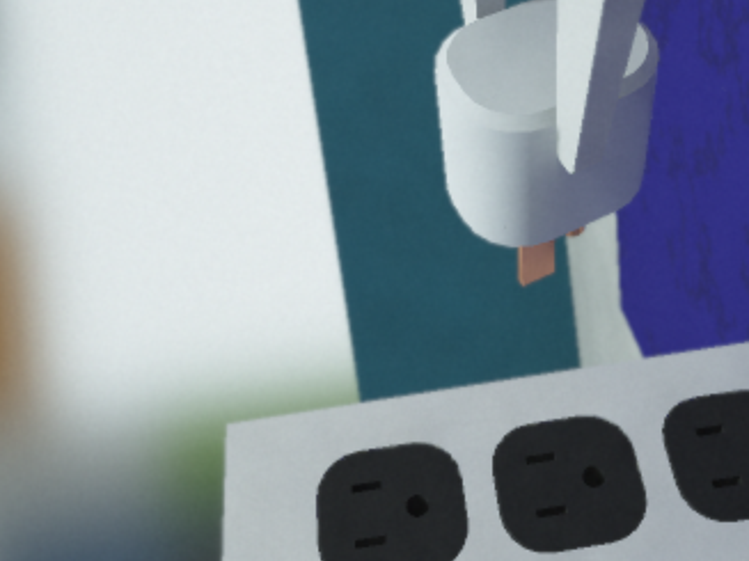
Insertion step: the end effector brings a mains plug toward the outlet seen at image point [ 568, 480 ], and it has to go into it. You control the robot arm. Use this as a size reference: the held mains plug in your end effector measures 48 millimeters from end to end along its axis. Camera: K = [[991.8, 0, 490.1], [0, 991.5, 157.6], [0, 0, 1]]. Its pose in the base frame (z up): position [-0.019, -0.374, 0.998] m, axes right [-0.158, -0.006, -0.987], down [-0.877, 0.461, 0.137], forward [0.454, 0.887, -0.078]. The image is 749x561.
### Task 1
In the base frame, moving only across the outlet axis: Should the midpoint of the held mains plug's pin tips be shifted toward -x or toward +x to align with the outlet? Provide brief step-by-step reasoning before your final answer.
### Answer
Move to the right ≈ 6.0 mm, along [-0.21, -0.06, -0.98]
Move further from the camera ≈ -13.7 mm, along [0.94, 0.26, -0.22]
x: 6.0 × -0.21 + -13.7 × 0.94 = -14.1 mm
Answer: -x
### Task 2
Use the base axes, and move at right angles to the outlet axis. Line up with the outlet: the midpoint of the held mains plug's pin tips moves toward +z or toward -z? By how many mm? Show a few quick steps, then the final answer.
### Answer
Move to the right ≈ 6.0 mm, along [-0.21, -0.06, -0.98]
Move further from the camera ≈ -13.7 mm, along [0.94, 0.26, -0.22]
z: 6.0 × -0.98 + -13.7 × -0.22 = -2.9 mm
Answer: -z, 2.9 mm
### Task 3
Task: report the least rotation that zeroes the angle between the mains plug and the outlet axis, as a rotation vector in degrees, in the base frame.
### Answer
[0, 0, 3]
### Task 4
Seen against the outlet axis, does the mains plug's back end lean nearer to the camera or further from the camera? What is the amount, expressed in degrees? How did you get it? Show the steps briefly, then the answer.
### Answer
If it were straight, the mains plug would be seen about 38° from end-on
It's seen about 35° from end-on
Its back end leans 38 - 35 = 3° nearer to the camera, so its tip points further from the camera
Answer: Nearer, 3 degrees
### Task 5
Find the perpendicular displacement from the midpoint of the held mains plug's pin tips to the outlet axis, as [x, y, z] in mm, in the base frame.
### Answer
[-14.2, -3.9, -2.9]
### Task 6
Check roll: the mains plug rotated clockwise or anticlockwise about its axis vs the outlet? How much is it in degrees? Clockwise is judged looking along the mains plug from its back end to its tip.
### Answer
Anticlockwise, 18 degrees
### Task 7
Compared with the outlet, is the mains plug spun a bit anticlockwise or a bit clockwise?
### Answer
anticlockwise
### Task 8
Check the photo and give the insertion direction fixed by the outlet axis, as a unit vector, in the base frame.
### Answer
[-0.27, 0.96, 0.00]
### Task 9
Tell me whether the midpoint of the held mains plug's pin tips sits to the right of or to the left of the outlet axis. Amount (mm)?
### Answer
Left, 6.0 mm
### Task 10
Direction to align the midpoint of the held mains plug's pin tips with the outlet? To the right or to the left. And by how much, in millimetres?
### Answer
Right, 6.0 mm
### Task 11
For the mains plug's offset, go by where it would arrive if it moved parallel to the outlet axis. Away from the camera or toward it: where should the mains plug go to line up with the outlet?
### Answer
Toward it
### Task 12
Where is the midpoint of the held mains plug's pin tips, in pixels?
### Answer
(544, 240)
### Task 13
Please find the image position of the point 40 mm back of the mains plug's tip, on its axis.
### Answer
(546, 87)
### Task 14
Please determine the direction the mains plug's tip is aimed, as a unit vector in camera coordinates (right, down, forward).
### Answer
[0.03, 0.65, 0.76]
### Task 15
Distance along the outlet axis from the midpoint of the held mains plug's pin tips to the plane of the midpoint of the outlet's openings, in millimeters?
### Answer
70.0 mm
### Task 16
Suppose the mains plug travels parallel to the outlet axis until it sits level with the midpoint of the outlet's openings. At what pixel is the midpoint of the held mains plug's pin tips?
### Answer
(543, 423)
